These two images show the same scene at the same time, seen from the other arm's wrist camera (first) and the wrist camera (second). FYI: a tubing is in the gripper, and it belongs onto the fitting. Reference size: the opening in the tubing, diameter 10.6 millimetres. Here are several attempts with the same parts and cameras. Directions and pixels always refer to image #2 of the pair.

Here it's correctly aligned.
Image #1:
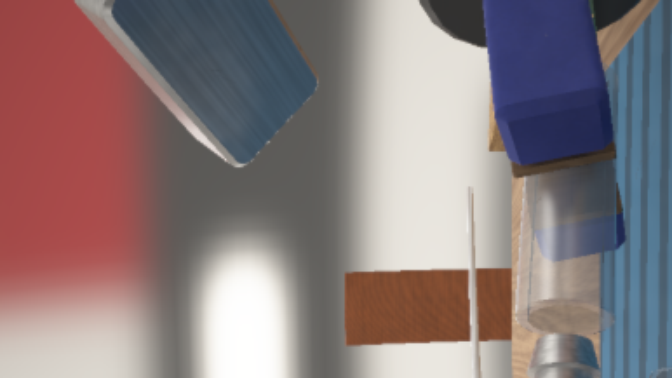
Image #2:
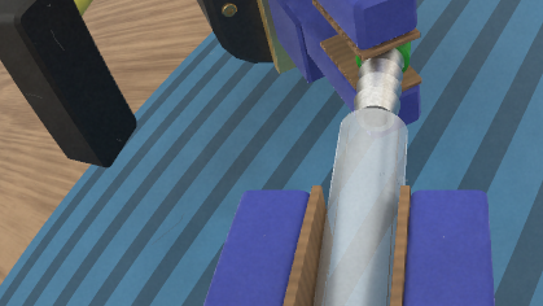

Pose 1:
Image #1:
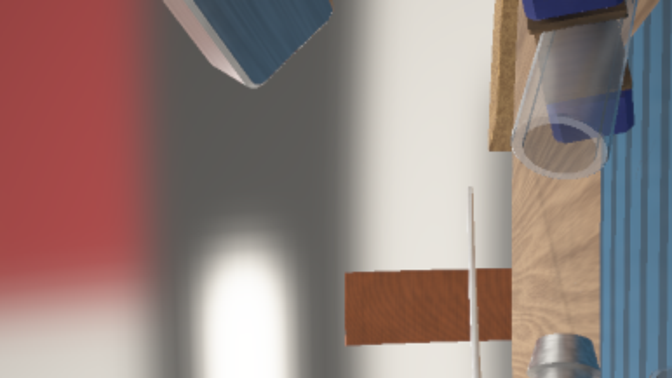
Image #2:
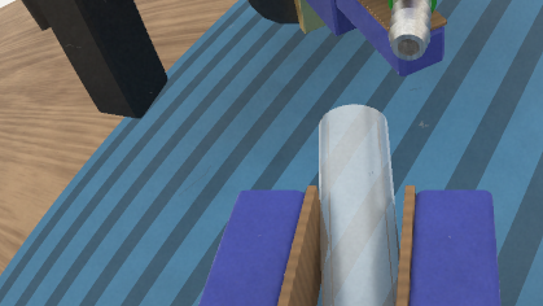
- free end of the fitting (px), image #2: (408, 47)
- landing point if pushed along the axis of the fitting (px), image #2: (365, 47)
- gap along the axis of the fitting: 26 mm

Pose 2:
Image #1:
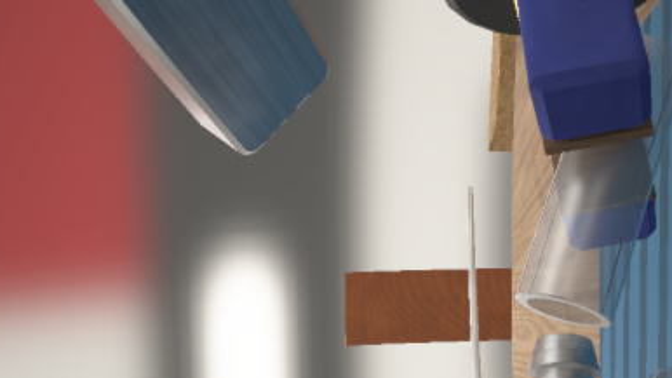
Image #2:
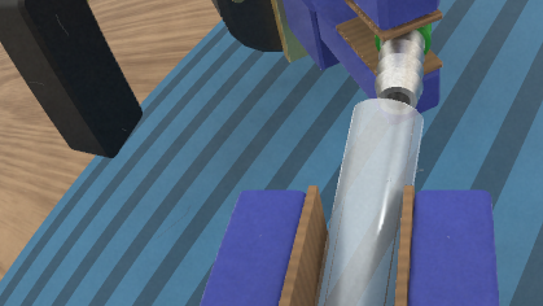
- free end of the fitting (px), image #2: (397, 101)
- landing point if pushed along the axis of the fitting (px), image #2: (390, 101)
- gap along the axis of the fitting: 4 mm

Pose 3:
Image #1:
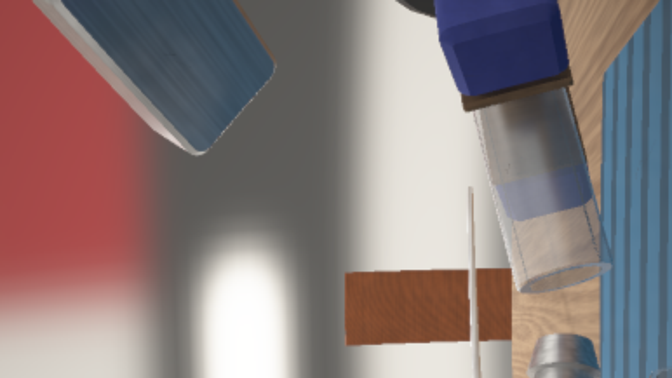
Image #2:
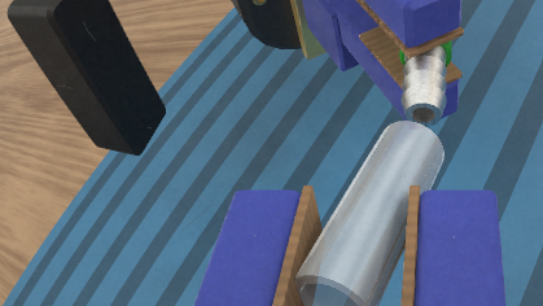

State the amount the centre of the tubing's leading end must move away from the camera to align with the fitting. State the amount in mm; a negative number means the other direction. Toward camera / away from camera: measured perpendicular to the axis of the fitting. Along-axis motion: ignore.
0
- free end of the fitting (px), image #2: (423, 115)
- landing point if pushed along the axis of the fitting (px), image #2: (414, 115)
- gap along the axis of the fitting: 9 mm
